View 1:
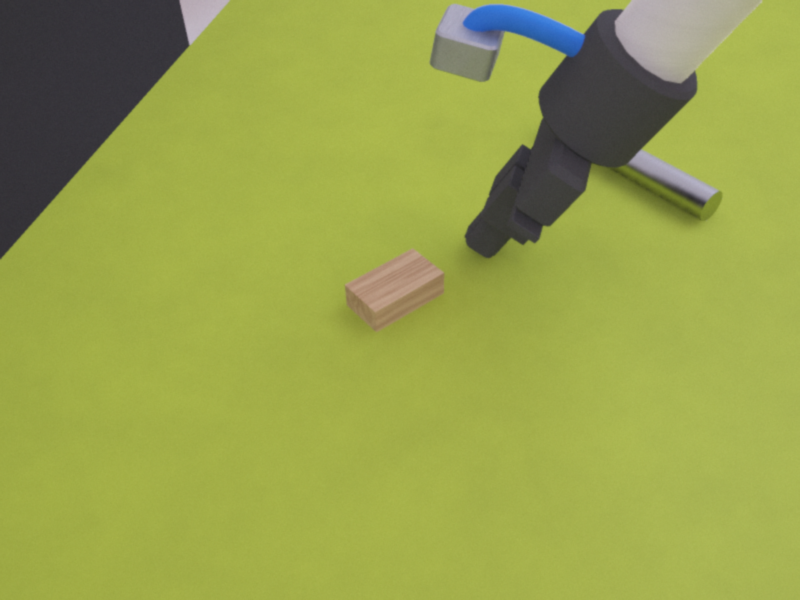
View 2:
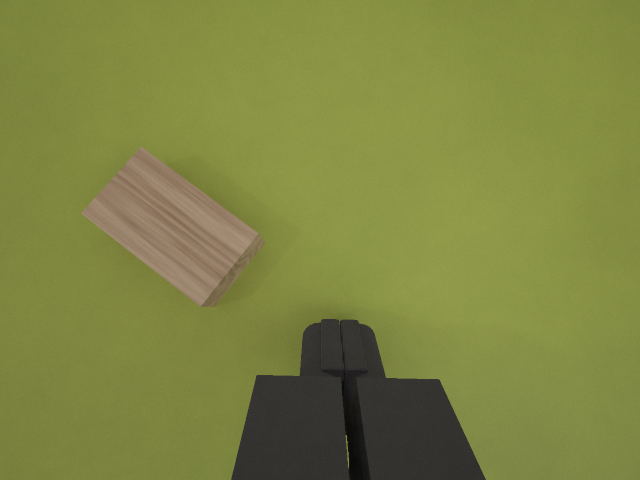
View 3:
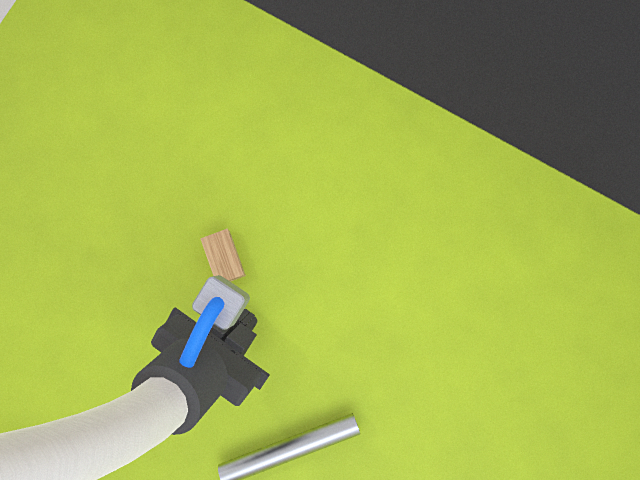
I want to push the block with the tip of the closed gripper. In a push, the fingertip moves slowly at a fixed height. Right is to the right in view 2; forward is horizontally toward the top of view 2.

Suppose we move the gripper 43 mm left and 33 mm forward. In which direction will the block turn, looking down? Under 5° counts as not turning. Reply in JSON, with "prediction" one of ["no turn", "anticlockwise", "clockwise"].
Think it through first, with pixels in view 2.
The push goes from (338, 348) to (229, 263).
In view 2, it goes mostly left.
The center of mass is at (178, 228).
The push's line passes through the center of mass.
Pushing left, through the center of mass, slides it with almost no turn.
Answer: {"prediction": "no turn"}
